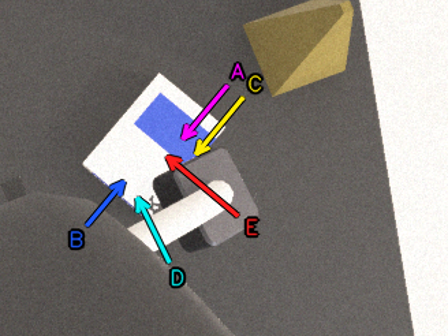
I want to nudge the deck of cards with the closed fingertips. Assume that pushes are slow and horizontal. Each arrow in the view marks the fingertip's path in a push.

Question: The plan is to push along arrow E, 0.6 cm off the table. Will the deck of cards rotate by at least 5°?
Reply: No
